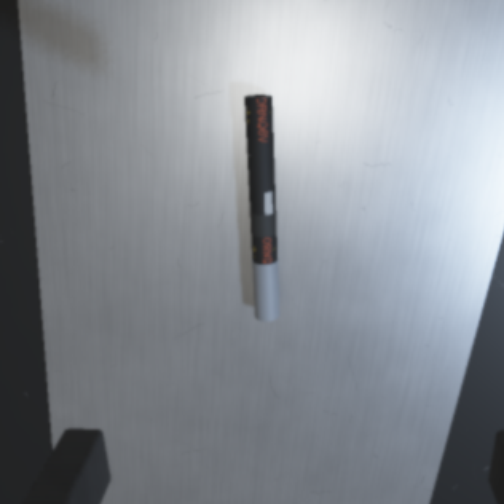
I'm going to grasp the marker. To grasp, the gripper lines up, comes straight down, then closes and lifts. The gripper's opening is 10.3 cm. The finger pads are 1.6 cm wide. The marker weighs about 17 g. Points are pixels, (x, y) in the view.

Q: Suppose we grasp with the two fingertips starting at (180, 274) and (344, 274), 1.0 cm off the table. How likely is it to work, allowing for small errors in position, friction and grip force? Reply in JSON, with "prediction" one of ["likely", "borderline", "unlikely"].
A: {"prediction": "borderline"}
